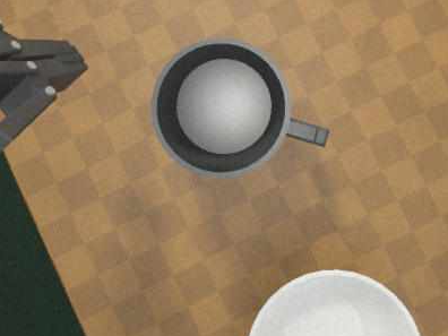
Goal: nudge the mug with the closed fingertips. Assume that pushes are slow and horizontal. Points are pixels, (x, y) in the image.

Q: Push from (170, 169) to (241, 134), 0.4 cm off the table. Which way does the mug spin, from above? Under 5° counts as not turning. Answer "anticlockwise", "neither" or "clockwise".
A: anticlockwise
